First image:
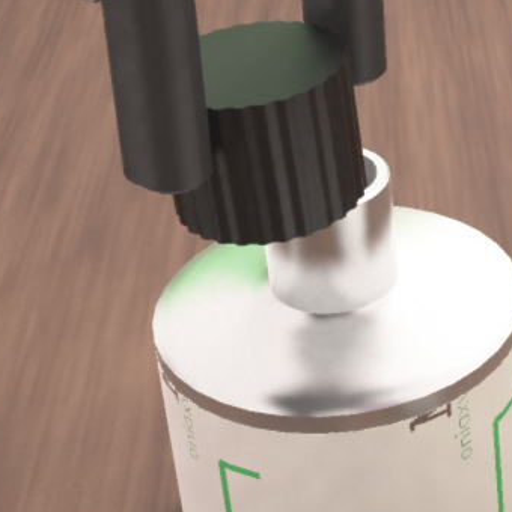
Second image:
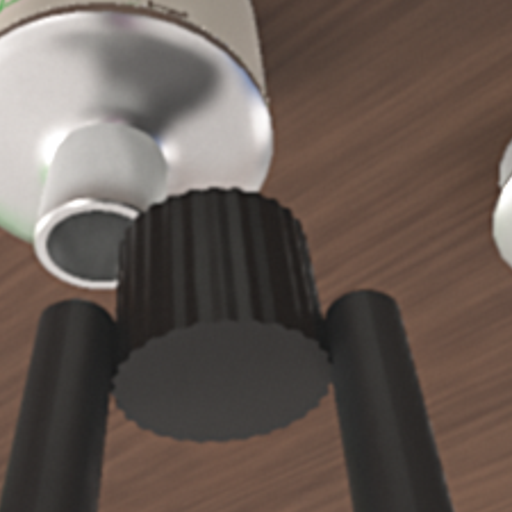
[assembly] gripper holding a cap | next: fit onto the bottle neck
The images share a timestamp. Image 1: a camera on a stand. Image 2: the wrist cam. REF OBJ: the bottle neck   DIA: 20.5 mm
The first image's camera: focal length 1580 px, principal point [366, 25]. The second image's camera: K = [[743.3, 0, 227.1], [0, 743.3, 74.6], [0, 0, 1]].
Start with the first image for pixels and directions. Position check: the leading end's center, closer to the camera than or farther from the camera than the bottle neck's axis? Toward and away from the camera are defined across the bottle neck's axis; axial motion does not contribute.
closer
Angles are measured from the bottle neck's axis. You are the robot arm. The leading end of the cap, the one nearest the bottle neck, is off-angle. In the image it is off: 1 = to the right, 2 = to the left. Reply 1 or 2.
1
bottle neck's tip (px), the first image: [323, 175]
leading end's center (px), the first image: [271, 193]
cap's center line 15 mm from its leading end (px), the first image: [255, 99]
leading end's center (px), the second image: [213, 253]
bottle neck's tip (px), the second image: [100, 247]
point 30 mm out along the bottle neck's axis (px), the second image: [79, 434]
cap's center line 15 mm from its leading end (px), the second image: [220, 345]
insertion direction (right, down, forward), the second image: [-0.05, -0.58, 0.81]
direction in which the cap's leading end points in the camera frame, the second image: [-0.08, -0.60, 0.80]
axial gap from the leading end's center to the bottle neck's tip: 7.5 mm
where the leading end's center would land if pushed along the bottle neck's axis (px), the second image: [211, 215]
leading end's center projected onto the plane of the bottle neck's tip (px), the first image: [277, 239]
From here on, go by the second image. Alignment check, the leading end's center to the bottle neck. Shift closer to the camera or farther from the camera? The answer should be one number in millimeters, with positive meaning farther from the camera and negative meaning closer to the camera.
7.6
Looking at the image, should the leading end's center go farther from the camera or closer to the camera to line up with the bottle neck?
farther
